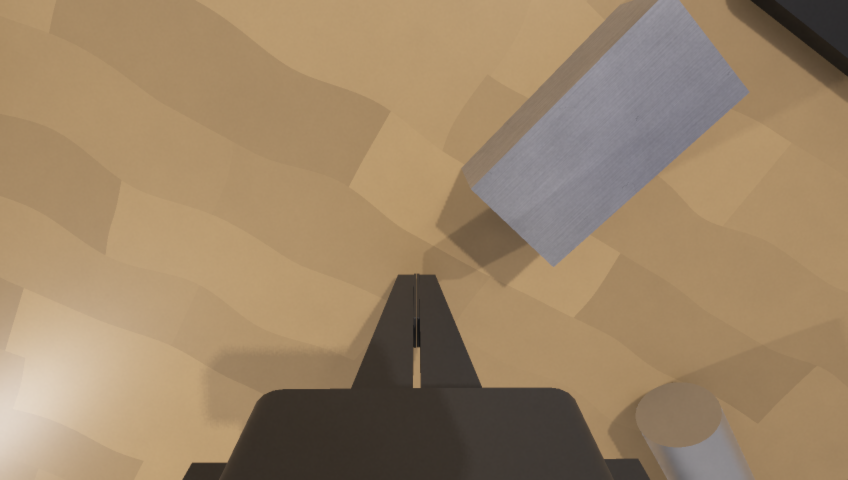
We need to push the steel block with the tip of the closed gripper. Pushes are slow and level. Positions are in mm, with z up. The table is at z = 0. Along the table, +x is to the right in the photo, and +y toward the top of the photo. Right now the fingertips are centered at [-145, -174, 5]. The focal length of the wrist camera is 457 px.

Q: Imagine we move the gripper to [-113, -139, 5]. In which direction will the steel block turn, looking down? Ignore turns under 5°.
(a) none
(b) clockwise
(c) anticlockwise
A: a

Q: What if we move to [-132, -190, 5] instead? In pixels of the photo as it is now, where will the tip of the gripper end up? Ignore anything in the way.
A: [449, 323]
